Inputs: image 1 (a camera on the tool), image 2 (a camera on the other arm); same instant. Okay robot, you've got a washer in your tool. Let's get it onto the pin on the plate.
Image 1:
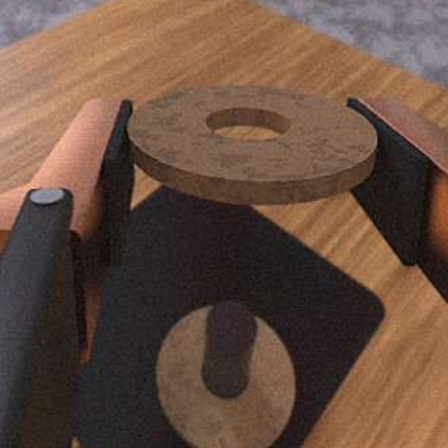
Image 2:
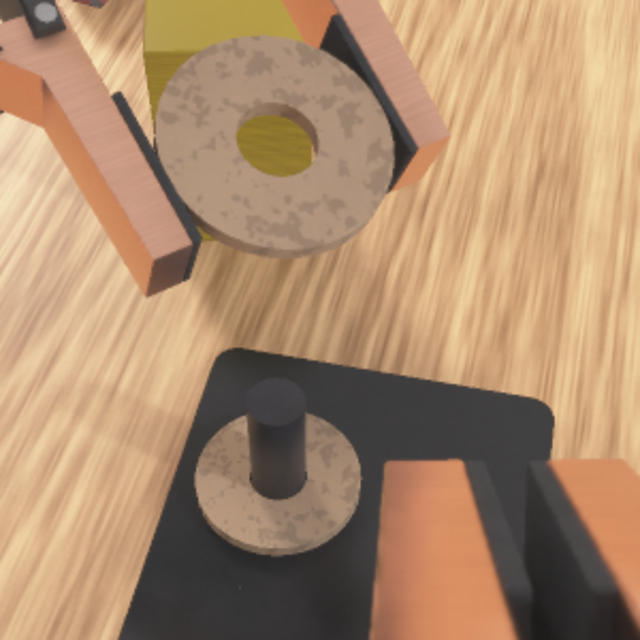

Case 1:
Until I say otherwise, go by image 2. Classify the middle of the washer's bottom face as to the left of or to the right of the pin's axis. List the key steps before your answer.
Leading end at [274, 150], pin at [275, 401]
Gap along the axis ≈ 90.1 mm
Pushed straight on, it lands at [281, 395]
Its miss has a component of 5.4 px right
Scale that way ≈ 3.43 px/mm
Offset = 5.4 / 3.43 = 1.6 mm
Answer: Right
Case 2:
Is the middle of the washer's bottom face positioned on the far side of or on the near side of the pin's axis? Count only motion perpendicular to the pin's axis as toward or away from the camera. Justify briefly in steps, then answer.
Image 2: leading end at [274, 150], pin at [275, 401]
Image 1: leading end at [246, 142], pin at [231, 325]
Let g be the gap along the axis, d the offset away from image 2's camera, and s the offset to the right in image 2
s ≈ 1.6 mm
In image 2 it looks 56.1 mm out along the axis: 0.6 g + 0.8 d = 56.1
In image 1 it looks 37.2 mm out along the axis: 0.43 g - 0.87 d + 0.26 s = 37.2
Solving: g = 90.3 mm, d = 2.4 mm
Answer: Far side
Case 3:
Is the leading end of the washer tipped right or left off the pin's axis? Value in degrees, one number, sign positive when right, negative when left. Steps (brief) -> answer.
Leading end at [274, 150]
10 mm back along its center line: [281, 126]
If it were straight, that would be at [272, 114]
The difference has a component of 8.4 px right
At about 4.64 px/mm, that's 8.4 / 4.64 = 1.8 mm
Its top leans asin(1.8 / 10) = 10° that way, so its leading end points left
Answer: -10
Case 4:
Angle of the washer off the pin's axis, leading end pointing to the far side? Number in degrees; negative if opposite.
19
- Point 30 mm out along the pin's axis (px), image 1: [237, 278]
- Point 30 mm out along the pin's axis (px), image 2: [273, 334]
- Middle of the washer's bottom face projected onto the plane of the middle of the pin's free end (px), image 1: [224, 328]
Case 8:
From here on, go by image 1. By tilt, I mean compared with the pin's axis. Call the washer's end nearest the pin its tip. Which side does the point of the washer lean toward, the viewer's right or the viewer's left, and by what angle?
The viewer's right, 4°
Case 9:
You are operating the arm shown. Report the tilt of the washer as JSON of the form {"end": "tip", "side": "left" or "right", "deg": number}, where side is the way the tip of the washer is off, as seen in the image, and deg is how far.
{"end": "tip", "side": "right", "deg": 4}
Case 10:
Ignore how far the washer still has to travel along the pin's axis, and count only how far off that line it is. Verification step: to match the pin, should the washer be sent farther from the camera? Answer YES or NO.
YES
